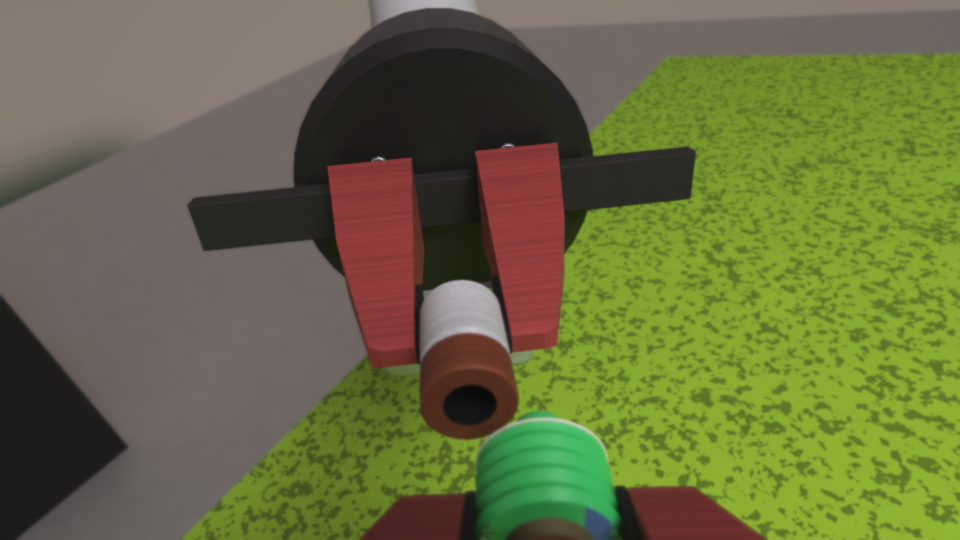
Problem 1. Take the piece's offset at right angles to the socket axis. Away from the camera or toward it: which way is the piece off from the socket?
away
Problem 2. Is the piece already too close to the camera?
No
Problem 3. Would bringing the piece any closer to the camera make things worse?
No
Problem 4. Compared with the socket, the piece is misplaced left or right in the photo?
Right
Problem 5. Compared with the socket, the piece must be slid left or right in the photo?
Left
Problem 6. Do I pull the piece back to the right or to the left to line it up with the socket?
left
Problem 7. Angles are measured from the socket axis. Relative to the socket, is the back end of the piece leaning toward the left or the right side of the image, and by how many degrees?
Toward the left side, 6.1 degrees
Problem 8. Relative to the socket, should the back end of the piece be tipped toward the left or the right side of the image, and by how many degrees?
Toward the right side, 6.1 degrees
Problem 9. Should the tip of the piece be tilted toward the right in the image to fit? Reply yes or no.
no
